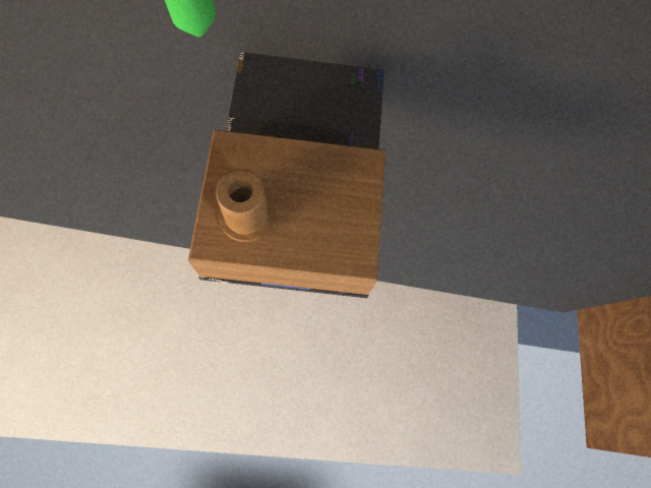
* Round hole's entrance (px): (240, 191)
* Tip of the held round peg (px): (199, 32)
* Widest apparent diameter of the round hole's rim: 25 px
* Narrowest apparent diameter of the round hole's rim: 22 px
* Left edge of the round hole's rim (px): (228, 193)
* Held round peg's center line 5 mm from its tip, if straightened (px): (193, 10)
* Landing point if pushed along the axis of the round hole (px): (239, 192)
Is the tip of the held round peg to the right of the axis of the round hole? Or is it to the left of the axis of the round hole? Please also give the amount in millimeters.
0.3 mm left
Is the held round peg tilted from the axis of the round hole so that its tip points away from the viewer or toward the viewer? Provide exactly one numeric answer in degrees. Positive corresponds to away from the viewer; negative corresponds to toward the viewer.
0
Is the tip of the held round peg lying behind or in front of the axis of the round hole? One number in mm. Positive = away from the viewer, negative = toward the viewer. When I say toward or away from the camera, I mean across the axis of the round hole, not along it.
-0.5
